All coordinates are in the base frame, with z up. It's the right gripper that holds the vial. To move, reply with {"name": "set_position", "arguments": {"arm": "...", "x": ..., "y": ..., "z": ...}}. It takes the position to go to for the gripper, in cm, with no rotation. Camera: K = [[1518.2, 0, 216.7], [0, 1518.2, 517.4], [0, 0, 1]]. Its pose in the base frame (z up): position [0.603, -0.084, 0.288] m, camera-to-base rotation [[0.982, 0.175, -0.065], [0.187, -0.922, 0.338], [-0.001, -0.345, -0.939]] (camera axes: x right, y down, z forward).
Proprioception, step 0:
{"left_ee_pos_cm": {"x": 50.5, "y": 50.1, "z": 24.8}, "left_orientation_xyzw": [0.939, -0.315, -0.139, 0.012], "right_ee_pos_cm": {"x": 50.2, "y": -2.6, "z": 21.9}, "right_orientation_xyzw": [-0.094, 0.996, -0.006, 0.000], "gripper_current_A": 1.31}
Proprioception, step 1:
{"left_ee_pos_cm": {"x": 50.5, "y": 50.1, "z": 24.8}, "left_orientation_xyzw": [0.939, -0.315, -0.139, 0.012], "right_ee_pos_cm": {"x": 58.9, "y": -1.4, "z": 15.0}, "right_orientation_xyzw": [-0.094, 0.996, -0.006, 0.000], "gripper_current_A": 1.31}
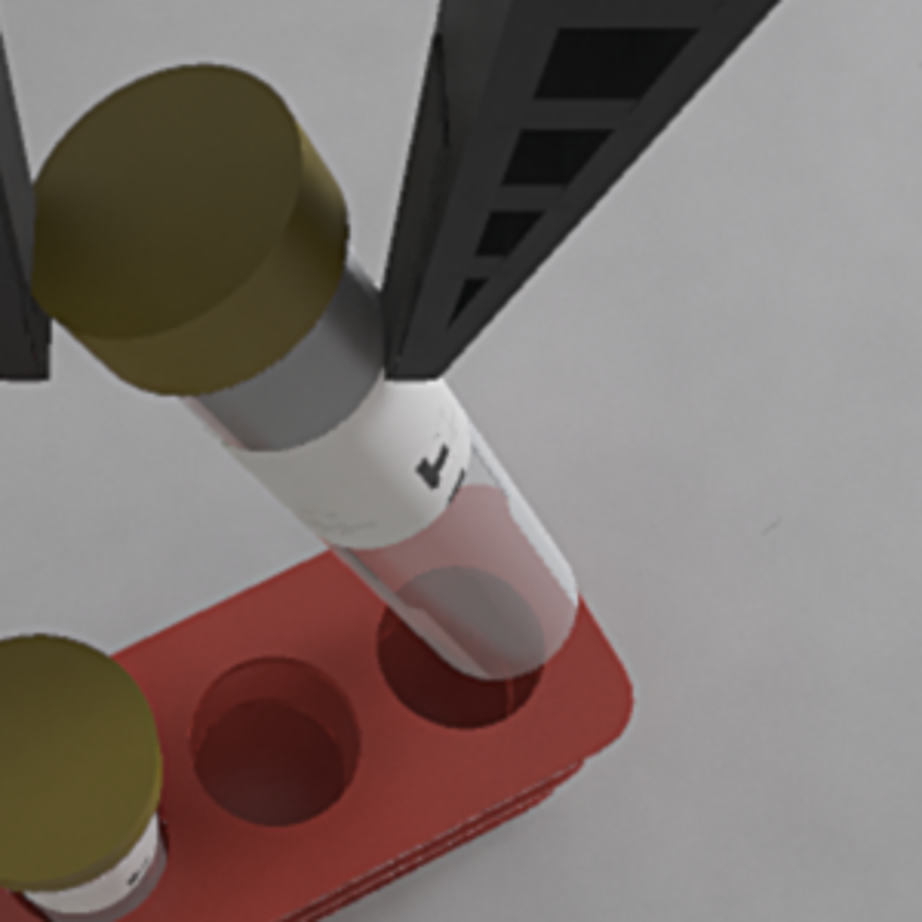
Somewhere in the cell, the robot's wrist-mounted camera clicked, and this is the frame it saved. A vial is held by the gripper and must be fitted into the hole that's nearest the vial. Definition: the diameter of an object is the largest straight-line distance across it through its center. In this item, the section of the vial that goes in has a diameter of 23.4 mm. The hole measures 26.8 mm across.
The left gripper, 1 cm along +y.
{"name": "set_position", "arguments": {"arm": "left", "x": 50.5, "y": 51.1, "z": 24.8}}
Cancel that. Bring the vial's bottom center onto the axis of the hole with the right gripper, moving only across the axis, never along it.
{"name": "set_position", "arguments": {"arm": "right", "x": 58.5, "y": -1.8, "z": 15.0}}
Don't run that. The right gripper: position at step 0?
{"x": 50.2, "y": -2.6, "z": 21.9}
